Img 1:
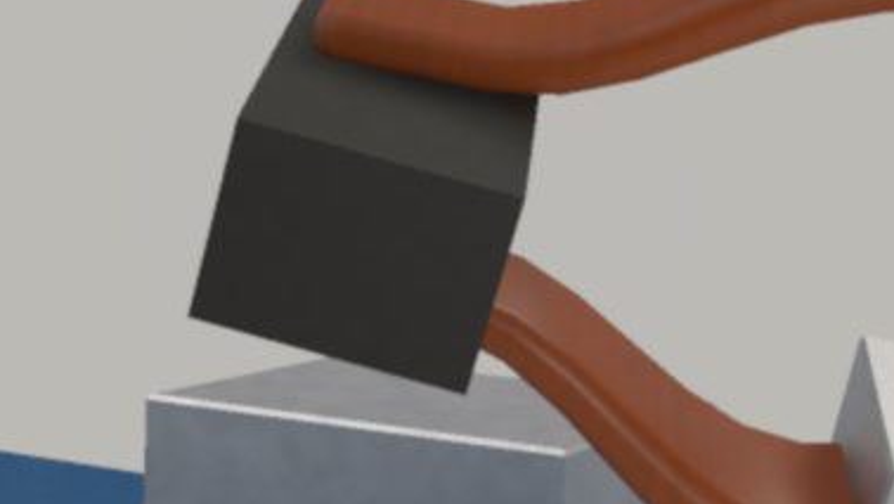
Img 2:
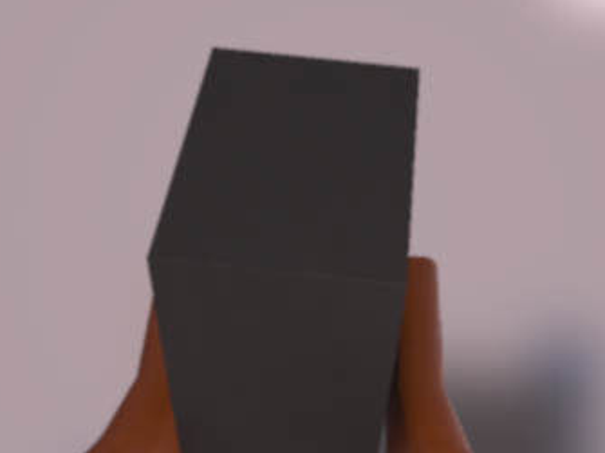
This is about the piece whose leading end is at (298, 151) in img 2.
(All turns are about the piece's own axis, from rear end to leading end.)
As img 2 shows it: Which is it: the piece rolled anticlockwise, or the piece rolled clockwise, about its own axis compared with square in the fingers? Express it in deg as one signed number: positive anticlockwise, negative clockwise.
-4
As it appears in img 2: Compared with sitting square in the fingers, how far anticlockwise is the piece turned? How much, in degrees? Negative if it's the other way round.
-4
